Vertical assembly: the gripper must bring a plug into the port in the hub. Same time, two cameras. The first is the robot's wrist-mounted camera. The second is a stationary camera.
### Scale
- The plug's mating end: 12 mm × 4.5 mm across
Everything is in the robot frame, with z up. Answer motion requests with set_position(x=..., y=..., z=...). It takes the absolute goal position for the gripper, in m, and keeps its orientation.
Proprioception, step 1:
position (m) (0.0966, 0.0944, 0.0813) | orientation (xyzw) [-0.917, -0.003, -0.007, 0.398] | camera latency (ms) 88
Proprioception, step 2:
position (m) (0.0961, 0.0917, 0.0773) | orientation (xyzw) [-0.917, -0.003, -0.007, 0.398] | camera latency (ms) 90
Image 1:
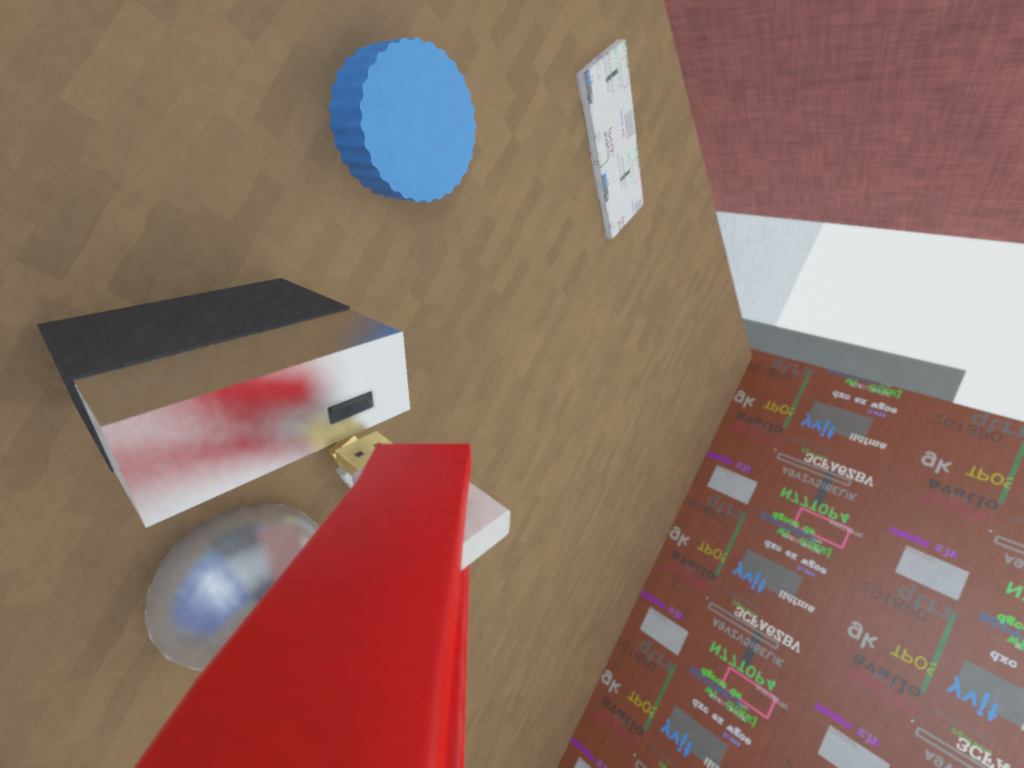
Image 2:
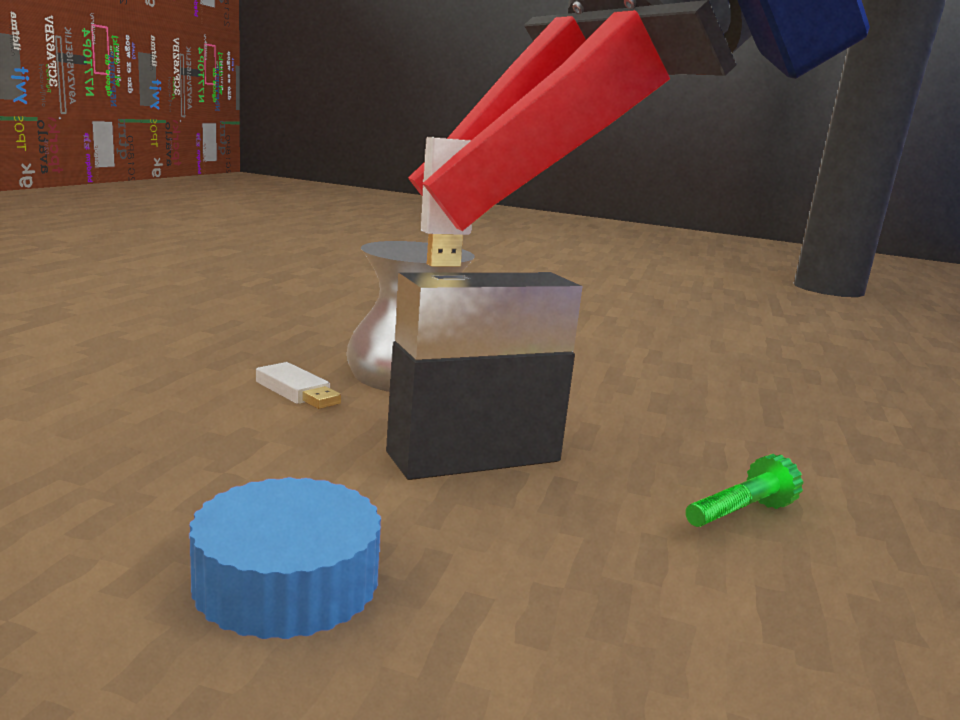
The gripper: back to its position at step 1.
set_position(x=0.0966, y=0.0944, z=0.0813)

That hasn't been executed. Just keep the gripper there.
set_position(x=0.0961, y=0.0917, z=0.0773)
